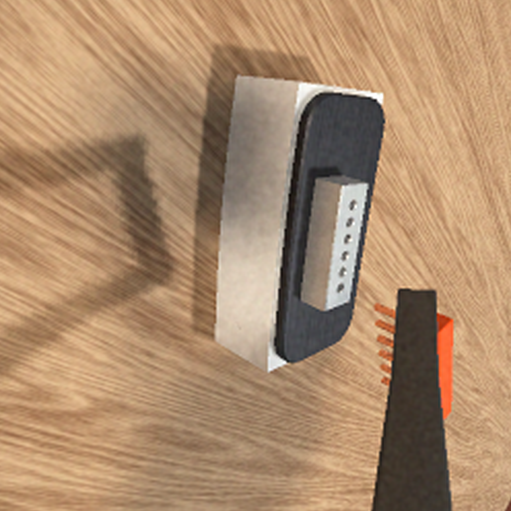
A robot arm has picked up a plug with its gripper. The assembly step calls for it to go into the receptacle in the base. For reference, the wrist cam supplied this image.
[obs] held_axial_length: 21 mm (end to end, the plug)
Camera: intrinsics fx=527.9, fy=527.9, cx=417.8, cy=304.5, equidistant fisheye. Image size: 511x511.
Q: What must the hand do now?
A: Swing the plug's rear end 5° away from the viewer, pivoting on its leading end. Turn it 18° clockwise, as seen from its rear end. Move the plug 21 mm toward the top of the picture and 2 mm away from the viewer. Then guide it straight in.
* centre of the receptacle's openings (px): [346, 247]
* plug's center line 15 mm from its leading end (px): [426, 366]
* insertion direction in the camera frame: [-0.85, -0.35, 0.40]

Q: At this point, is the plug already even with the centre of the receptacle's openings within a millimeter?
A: no
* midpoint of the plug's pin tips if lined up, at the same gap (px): [413, 273]
